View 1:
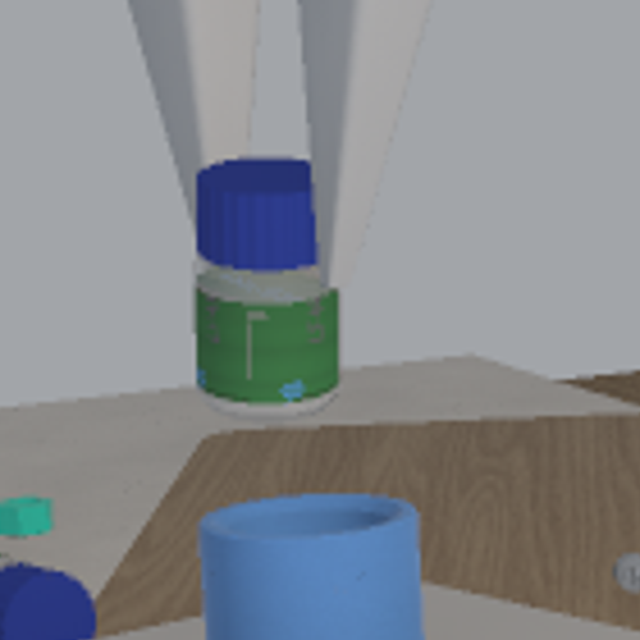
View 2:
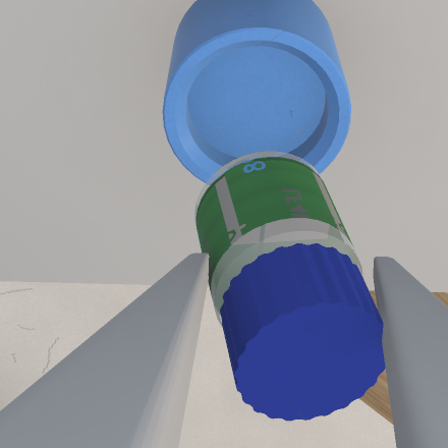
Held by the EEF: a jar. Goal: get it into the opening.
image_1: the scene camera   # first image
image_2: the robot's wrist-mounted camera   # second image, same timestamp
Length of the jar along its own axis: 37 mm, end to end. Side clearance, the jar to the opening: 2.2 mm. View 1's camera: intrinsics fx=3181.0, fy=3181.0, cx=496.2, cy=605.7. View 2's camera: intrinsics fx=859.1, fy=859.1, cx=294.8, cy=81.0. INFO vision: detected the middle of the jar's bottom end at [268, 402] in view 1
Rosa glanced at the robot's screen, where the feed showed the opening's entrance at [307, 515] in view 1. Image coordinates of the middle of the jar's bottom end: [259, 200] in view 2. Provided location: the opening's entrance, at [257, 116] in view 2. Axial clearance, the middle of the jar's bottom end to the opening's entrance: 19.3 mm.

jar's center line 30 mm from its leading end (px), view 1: [266, 218]
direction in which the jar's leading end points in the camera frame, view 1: [-0.02, 0.92, 0.40]
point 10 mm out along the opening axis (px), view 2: [258, 142]
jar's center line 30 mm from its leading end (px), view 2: [301, 327]
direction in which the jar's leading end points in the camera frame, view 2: [-0.23, -0.47, 0.85]
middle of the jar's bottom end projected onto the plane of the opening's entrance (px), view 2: [256, 146]
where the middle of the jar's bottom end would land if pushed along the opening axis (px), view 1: [276, 521]
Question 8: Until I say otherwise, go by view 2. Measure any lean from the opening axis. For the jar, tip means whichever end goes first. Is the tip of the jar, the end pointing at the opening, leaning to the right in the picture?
No
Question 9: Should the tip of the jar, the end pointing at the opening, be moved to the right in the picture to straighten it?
Yes
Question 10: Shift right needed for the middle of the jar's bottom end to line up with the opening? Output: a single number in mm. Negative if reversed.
0
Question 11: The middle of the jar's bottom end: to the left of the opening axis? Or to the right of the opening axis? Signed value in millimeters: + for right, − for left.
0
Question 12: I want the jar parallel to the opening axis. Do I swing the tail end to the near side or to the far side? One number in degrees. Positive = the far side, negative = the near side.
-5
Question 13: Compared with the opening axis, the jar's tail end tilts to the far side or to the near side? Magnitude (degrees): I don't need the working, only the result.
far side, 5°
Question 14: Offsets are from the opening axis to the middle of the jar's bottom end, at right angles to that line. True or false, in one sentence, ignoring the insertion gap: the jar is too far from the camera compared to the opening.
True, it is too far from the camera.
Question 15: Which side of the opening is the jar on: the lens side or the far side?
the far side
